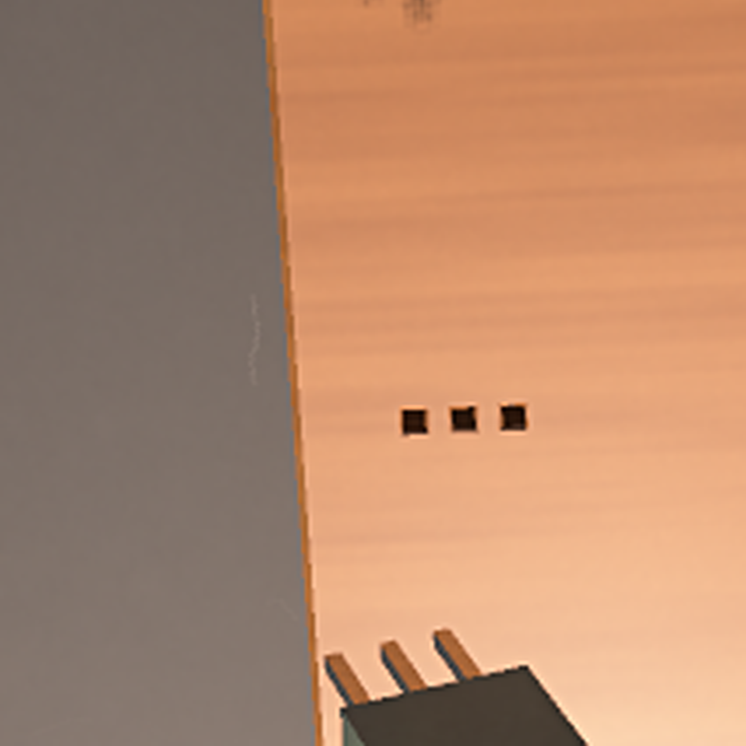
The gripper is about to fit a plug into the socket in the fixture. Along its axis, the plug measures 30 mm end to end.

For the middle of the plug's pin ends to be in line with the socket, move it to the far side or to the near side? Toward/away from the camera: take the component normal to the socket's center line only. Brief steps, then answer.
Leading end at (387, 649), socket at (463, 419)
Gap along the axis ≈ 26.2 mm
Pushed straight in, it lands at (405, 447)
Its miss has a component of 32.0 px to the far side
Scale that way ≈ 12.98 px/mm
Offset = 32.0 / 12.98 = 2.5 mm
=> Near side
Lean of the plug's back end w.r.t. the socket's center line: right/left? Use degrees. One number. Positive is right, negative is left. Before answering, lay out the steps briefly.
Leading end at (387, 649)
10 mm back along its center line: (444, 733)
If it were straight, that would be at (379, 744)
The difference has a component of 64.2 px right
At about 17.38 px/mm, that's 64.2 / 17.38 = 3.7 mm
Its back end leans asin(3.7 / 10) = 22° that way, so its leading end points left
=> 22
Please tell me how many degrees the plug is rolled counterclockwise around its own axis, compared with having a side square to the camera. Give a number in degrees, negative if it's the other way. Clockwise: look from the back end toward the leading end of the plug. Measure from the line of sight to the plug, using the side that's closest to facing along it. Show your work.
Across its leading end, its midline runs from (324, 663) to (449, 635)
Square to the camera, that would run from (333, 690) to (441, 609)
So it's rolled about 28° clockwise
=> -28
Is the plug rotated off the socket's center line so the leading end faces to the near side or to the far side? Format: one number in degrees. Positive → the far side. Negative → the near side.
3
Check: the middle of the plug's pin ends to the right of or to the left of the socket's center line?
Left
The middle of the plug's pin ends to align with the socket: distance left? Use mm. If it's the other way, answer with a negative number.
-4.0
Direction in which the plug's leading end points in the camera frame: [-0.38, -0.19, 0.90]
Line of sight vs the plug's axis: 35°
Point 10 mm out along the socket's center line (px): (460, 487)
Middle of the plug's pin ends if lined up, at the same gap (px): (454, 616)
